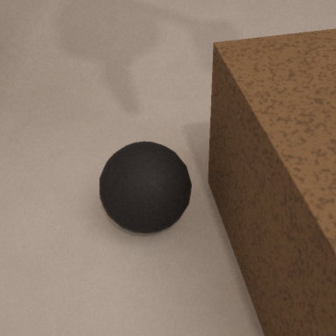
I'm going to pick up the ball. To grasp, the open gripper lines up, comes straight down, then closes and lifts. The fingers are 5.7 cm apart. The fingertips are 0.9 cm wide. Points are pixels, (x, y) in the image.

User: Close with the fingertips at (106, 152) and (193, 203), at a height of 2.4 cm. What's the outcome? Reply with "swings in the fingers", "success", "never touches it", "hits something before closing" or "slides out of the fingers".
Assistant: success
